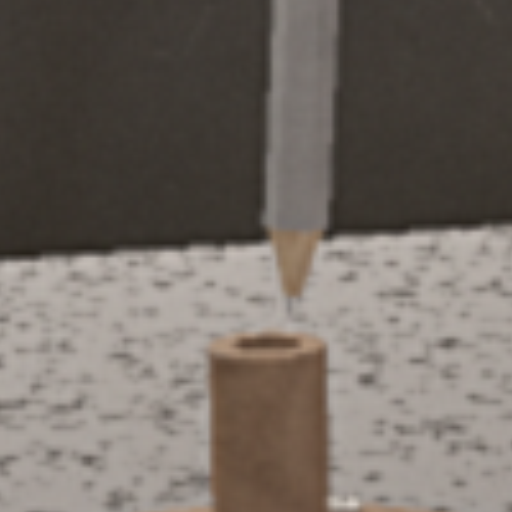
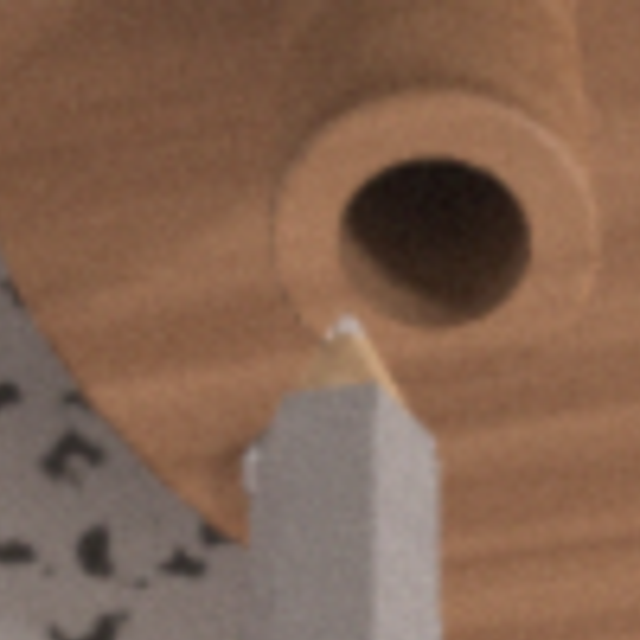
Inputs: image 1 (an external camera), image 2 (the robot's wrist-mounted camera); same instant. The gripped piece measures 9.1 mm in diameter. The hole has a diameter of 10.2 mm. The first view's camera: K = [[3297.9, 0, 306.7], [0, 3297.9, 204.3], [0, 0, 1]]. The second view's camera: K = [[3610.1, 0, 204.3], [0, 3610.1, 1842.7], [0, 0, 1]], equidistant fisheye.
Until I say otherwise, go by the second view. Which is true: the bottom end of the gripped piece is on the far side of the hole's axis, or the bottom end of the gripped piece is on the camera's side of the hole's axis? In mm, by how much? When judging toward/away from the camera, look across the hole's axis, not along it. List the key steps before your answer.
The second view: leading end at [346, 323], hole at [433, 243]
The first view: leading end at [291, 318], hole at [267, 343]
Let g be the gap along the axis, d the offset away from the second view's camera, and s the offset to the right in the second view
s ≈ -4.5 mm
In the second view it looks 4.2 mm out along the axis: 0.41 g + 0.91 d + 0.03 s = 4.2
In the first view it looks 3.6 mm out along the axis: 0.98 g + 0.05 d + 0.21 s = 3.6
Solving: g = 4.5 mm, d = 2.7 mm
So: 2.7 mm to the far side
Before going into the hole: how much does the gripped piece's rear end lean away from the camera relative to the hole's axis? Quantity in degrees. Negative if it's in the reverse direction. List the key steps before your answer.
Leading end at [346, 323]
20 mm back along its center line: [343, 526]
If it were straight, that would be at [342, 502]
The difference has a component of 23.9 px away from the camera
At about 18.16 px/mm, that's 23.9 / 18.16 = 1.3 mm
Its rear end leans asin(1.3 / 20) = 4° that way, so its leading end points towards the camera
So: 4
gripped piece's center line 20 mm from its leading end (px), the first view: [298, 180]
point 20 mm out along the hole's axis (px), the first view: [264, 207]
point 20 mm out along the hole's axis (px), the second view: [437, 412]
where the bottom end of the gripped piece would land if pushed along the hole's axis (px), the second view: [347, 287]
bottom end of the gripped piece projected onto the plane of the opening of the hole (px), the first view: [292, 349]
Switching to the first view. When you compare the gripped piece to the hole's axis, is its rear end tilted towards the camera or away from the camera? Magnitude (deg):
1° away
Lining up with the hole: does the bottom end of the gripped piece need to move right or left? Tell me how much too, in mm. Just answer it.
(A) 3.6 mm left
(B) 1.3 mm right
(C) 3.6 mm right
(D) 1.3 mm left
A
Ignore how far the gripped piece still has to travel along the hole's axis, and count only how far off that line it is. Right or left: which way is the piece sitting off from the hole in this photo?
right
